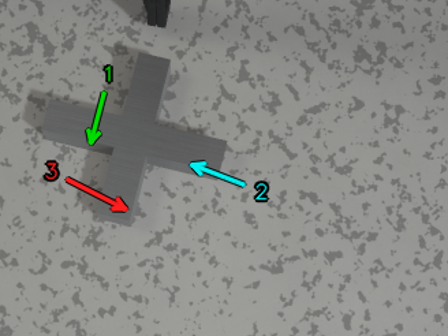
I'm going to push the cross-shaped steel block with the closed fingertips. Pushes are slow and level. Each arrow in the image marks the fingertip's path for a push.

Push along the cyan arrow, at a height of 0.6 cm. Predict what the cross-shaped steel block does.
It slides along with almost no turn.
